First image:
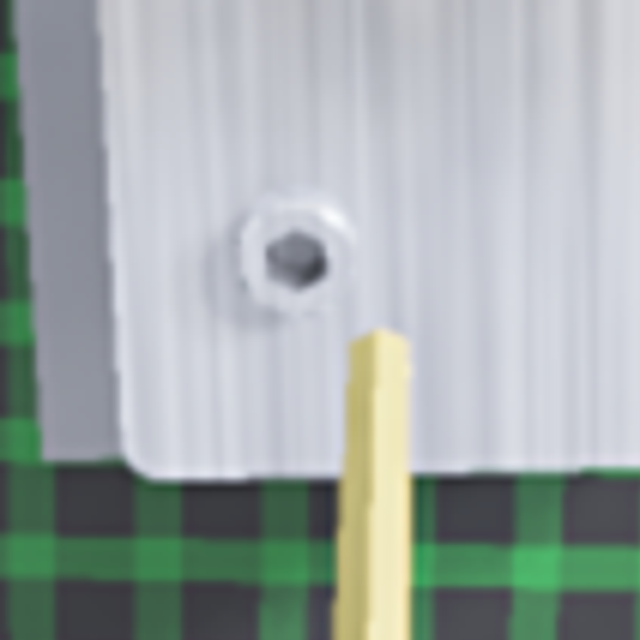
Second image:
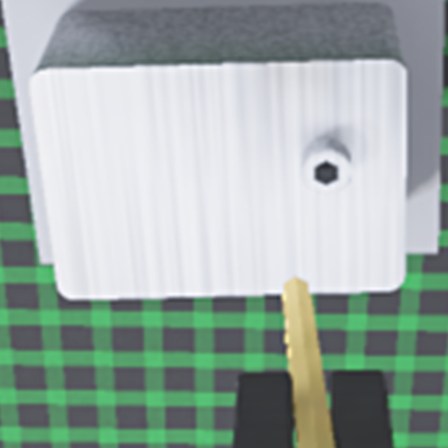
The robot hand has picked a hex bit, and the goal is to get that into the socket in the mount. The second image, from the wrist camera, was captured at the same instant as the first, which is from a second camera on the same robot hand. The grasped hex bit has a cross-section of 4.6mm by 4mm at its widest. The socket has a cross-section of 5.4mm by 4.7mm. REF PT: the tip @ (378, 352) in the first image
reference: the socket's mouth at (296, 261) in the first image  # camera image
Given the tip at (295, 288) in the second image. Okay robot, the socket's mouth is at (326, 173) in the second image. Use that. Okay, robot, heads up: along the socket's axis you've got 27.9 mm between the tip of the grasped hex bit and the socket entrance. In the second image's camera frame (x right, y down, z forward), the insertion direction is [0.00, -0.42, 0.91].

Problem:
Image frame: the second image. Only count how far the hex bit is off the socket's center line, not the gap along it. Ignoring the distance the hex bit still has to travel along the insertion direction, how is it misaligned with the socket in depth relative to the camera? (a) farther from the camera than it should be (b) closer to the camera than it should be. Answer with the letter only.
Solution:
a
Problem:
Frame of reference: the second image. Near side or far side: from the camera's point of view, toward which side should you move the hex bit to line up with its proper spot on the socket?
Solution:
Near side
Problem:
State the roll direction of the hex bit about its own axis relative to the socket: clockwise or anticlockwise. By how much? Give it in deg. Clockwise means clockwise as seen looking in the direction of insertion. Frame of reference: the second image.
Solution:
0°
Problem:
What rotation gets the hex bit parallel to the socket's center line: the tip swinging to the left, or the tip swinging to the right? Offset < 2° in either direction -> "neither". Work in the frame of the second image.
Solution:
right
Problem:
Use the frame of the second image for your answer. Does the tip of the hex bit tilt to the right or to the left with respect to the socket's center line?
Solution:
left
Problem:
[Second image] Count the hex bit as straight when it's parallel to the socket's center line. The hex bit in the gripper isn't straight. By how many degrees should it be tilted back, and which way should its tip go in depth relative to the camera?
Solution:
16°, tip toward the camera
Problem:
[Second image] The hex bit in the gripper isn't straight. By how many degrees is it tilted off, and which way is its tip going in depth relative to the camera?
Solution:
16°, tip away from the camera
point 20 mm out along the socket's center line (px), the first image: (294, 361)
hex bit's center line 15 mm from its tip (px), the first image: (374, 507)
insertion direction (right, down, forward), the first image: [0.01, -0.25, 0.97]
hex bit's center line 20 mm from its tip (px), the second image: (302, 340)
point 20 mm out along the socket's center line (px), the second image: (330, 238)
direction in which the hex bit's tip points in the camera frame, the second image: [-0.04, -0.15, 0.99]
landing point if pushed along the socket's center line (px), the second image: (294, 192)
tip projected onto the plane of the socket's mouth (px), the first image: (370, 213)
